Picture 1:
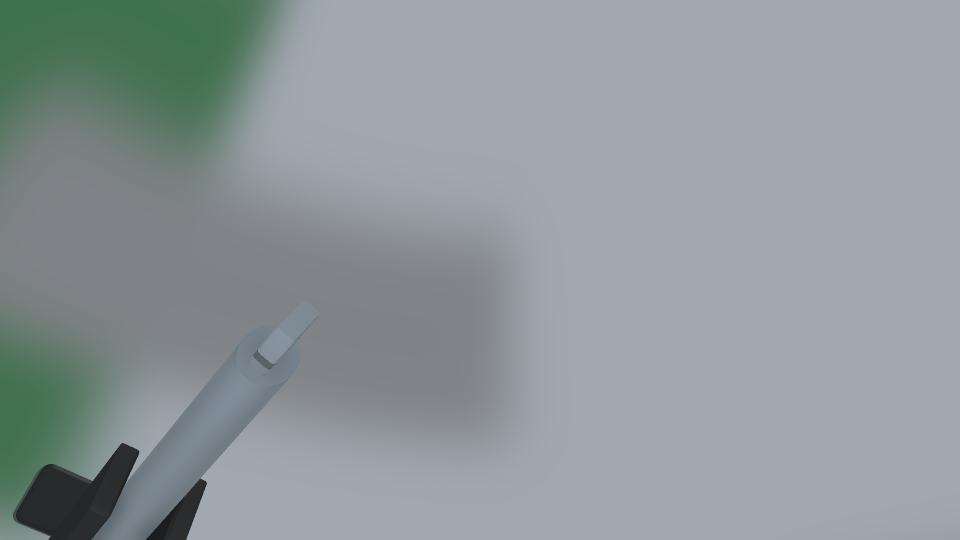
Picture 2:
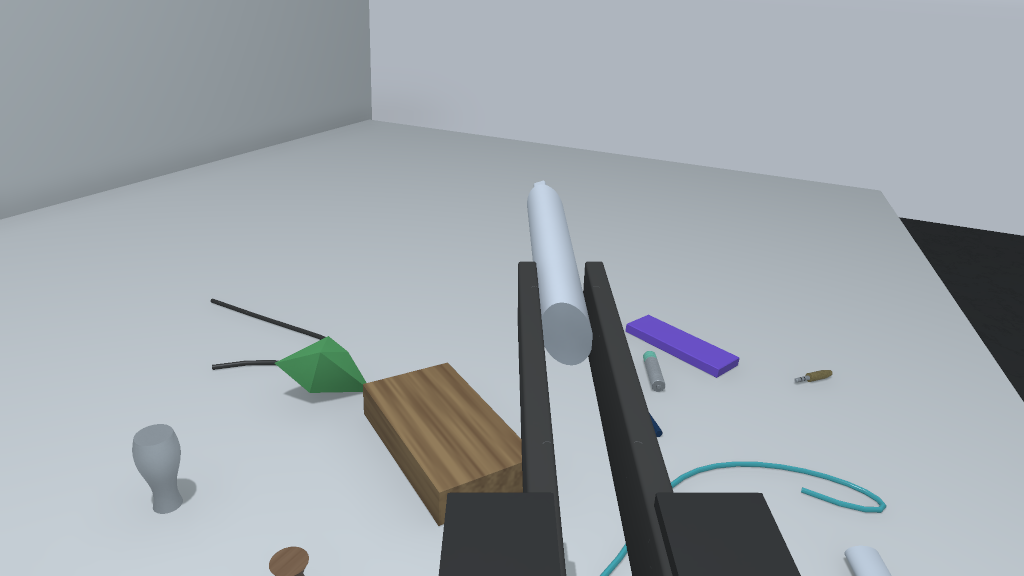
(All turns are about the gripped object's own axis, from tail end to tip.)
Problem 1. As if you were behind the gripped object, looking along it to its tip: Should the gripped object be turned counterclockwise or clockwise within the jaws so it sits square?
clockwise
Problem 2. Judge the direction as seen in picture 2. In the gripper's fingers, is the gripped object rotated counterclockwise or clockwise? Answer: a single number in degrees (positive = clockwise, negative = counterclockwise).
-18
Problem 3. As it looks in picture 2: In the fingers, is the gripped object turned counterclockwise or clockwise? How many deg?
18° counterclockwise
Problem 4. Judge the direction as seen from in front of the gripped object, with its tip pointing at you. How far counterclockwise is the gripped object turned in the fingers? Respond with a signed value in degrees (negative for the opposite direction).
-18
